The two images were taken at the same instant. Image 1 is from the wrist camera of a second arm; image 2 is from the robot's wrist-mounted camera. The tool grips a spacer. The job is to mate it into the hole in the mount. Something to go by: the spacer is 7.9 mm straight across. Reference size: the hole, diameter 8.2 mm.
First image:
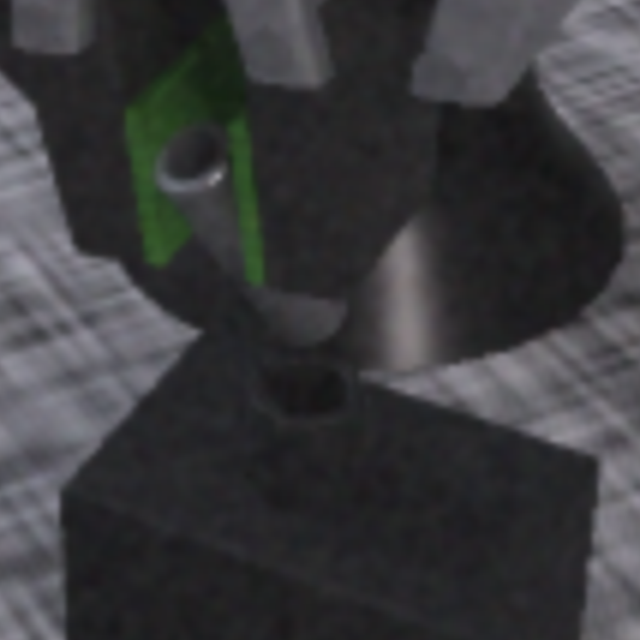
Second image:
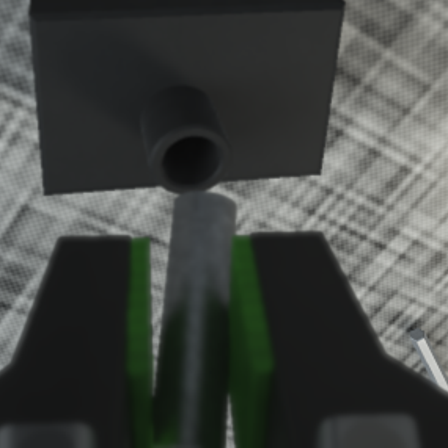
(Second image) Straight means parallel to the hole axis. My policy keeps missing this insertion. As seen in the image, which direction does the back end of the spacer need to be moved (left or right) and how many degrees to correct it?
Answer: Right, 20 degrees

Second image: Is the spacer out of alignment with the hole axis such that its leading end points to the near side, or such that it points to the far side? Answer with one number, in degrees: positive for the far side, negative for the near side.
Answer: -24

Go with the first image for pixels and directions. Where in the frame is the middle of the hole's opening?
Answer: (307, 385)

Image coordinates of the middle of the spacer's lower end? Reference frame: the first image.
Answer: (309, 310)

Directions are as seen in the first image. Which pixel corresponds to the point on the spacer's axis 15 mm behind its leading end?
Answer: (246, 228)

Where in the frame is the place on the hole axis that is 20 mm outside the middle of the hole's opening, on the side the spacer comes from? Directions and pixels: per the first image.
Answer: (312, 219)

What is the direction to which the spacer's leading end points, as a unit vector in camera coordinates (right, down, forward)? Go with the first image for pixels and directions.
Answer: [0.48, 0.53, 0.70]

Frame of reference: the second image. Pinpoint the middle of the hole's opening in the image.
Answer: (191, 162)

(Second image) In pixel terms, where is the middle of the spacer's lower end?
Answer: (205, 205)

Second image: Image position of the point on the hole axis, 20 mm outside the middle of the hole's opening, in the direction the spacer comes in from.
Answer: (223, 264)

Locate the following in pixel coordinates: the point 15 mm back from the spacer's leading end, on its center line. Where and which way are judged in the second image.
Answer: (195, 328)

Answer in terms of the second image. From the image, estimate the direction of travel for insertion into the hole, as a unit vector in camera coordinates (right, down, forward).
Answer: [-0.15, -0.44, 0.88]

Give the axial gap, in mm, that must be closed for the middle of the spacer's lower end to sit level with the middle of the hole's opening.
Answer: 9 mm

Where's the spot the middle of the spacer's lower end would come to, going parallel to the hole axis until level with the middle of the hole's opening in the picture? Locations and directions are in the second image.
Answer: (192, 163)

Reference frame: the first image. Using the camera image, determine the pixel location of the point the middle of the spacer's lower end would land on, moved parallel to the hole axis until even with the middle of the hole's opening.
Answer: (307, 386)
